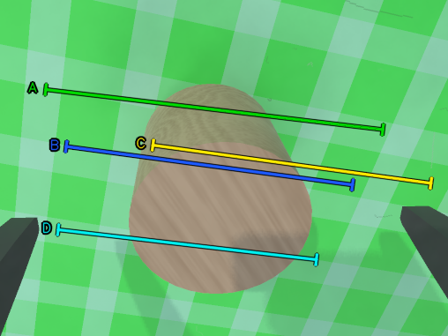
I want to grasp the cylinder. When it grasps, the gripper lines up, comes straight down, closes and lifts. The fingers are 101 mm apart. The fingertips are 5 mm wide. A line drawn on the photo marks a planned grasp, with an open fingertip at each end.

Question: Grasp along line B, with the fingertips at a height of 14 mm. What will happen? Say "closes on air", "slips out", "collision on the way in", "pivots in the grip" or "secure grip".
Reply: secure grip
